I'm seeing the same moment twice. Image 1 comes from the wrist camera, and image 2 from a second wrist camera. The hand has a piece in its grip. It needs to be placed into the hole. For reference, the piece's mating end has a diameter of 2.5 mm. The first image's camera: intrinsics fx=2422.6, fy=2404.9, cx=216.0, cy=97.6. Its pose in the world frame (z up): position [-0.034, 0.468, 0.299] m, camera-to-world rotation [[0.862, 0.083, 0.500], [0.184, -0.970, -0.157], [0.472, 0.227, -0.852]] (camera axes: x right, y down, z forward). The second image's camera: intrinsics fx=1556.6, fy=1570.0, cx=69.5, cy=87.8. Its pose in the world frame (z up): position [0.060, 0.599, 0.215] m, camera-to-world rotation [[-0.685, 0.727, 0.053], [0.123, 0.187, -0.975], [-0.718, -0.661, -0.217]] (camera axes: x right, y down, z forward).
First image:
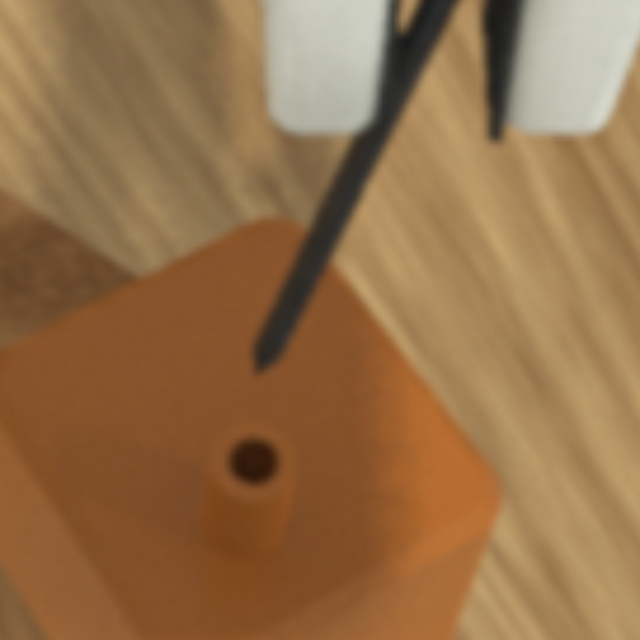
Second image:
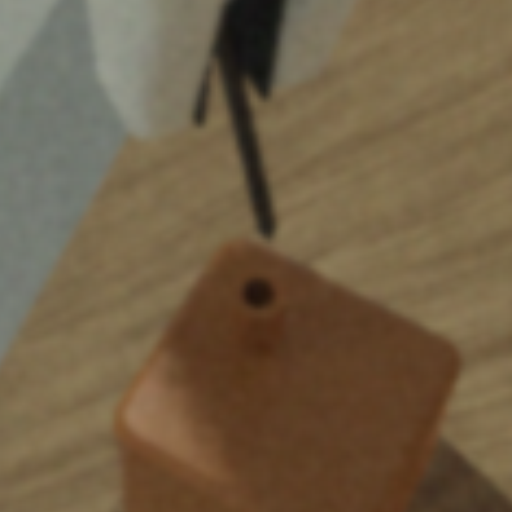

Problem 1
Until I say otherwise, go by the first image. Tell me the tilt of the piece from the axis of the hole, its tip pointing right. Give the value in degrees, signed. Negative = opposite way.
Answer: -8

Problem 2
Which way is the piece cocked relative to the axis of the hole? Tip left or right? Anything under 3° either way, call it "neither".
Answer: left
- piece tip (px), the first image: (256, 373)
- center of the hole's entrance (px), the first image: (253, 461)
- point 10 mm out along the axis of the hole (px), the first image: (263, 405)
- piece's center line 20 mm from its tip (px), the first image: (318, 247)
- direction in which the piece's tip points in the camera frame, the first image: [-0.21, 0.55, 0.81]
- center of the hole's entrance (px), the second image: (258, 293)
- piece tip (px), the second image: (270, 240)
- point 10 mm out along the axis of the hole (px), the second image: (260, 257)
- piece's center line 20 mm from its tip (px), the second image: (252, 165)
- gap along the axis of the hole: 14.6 mm
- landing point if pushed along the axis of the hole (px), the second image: (265, 293)
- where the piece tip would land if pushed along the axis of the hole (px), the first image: (243, 455)

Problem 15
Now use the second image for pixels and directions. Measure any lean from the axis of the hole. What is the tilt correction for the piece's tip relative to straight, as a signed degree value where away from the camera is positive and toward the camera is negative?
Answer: -4°

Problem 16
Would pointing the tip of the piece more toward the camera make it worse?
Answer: No
